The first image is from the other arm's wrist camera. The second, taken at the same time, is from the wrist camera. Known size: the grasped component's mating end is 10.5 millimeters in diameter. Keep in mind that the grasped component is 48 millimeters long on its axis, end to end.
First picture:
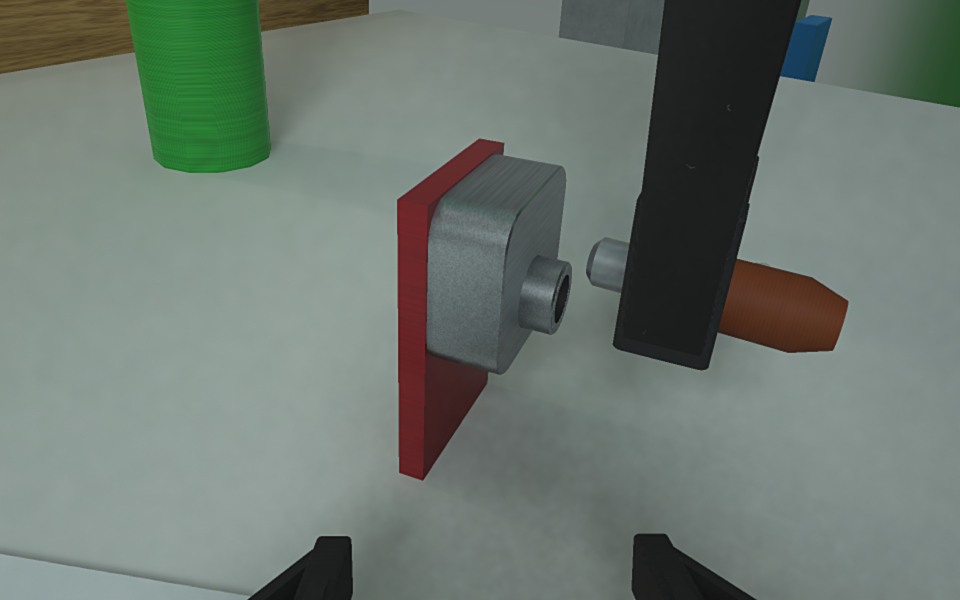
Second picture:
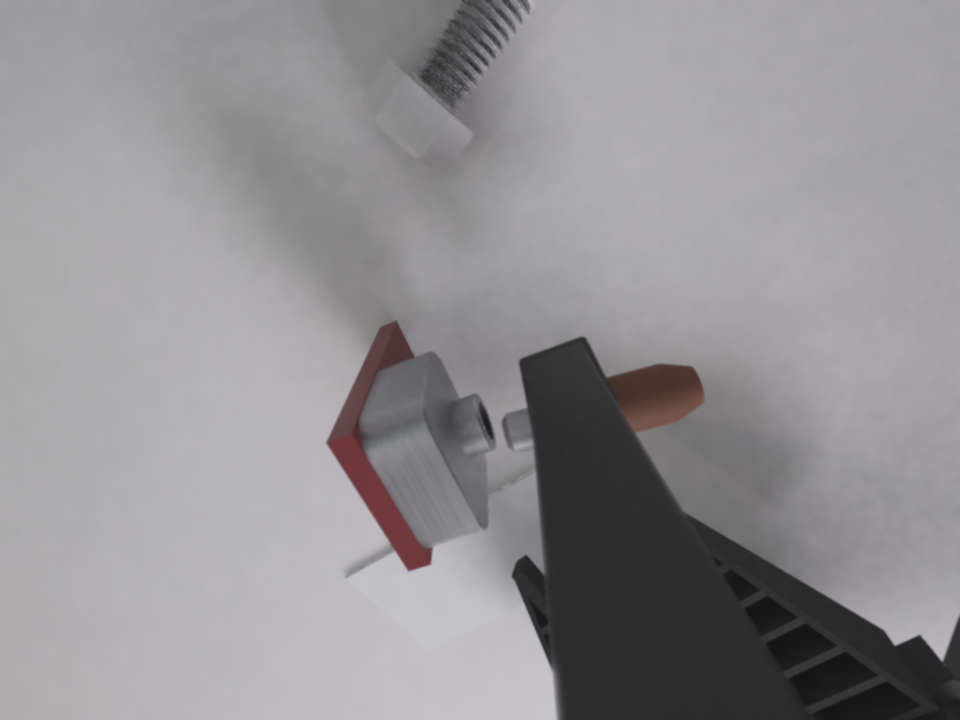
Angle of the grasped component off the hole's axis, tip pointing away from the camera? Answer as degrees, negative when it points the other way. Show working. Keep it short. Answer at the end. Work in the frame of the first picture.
If it were straight, the grasped component would be seen about 81° from end-on
It's seen about 76° from end-on
Its back end leans 81 - 76 = 5° toward the camera, so its tip points away from the camera
So: 5

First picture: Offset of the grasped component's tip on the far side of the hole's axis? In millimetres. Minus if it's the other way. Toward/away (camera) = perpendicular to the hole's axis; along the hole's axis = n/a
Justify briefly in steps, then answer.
The first picture: tip at [592, 259], hole at [561, 298]
The second picture: tip at [505, 434], hole at [486, 421]
Let g be the gap along the axis, d the offset away from the first picture's camera, and s the offset downward in the first picture
s ≈ -9.7 mm
In the first picture it looks 4.3 mm out along the axis: 0.98 g + 0.19 d + 0.01 s = 4.3
In the second picture it looks 4.9 mm across the axis (down is positive): -1.0 d - 0.03 s = 4.9
Solving: g = 5.4 mm, d = -4.6 mm
So: -4.6

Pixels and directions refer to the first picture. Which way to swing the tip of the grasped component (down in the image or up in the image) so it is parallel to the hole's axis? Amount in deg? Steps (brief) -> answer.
Tip at [592, 259]
30 mm back along its center line: [738, 298]
If it were straight, that would be at [741, 291]
The difference has a component of 7.8 px down in the image
At about 5.13 px/mm, that's 7.8 / 5.13 = 1.5 mm
Its back end leans asin(1.5 / 30) = 3° that way, so its tip points up in the image
So: down, 3°
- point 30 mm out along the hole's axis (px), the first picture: [702, 332]
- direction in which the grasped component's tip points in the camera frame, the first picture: [-0.89, -0.28, 0.37]
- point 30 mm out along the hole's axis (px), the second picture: [590, 384]
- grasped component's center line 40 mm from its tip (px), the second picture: [662, 393]
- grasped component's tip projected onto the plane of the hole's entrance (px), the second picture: [486, 441]
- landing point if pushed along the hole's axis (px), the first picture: [567, 254]

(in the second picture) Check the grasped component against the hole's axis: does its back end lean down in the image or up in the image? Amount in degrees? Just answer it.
down, 4°

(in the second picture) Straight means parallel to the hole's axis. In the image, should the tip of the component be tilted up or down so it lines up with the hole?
down
